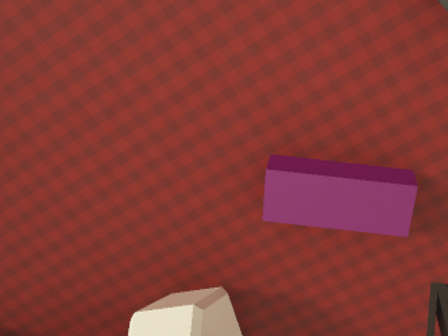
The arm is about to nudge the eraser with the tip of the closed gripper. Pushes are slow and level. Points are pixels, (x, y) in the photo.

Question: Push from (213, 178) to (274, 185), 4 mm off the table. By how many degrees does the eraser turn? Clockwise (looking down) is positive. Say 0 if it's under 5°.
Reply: 0

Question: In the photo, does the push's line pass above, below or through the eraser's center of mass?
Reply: Through it
